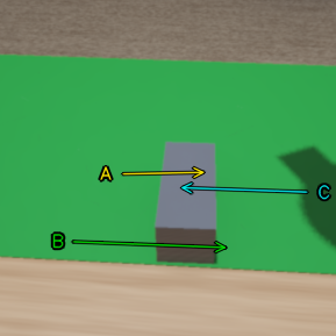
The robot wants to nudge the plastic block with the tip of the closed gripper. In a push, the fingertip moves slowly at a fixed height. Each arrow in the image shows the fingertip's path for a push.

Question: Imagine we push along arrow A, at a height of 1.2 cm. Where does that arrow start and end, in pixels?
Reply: From (123, 173) to (203, 172)

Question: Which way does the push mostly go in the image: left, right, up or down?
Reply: right

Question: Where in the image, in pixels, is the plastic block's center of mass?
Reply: (188, 198)

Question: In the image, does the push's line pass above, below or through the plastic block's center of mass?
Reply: Above it

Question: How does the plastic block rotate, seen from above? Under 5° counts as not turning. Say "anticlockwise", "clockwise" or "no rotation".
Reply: clockwise
